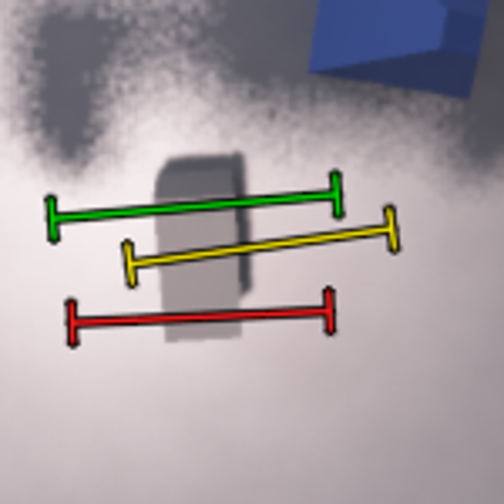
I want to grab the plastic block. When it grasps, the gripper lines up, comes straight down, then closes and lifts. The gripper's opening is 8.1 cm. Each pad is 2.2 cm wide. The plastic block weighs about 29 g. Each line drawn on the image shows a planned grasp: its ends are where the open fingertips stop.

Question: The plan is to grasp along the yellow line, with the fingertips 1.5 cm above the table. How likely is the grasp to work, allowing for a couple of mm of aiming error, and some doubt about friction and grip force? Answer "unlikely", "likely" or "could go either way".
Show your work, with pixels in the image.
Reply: Open fingertips: (129, 264) and (391, 228)
Way in: clear.
The fingers overlap it by 1.6 cm from their tips.
Width at the pads: 2.3 cm
Once gripped, the pads press on it head-on.
Weight: about 29 g
Center of mass: (198, 253), 0.0 cm horizontally from the middle of where it's gripped
The pads can hold that.
Answer: likely
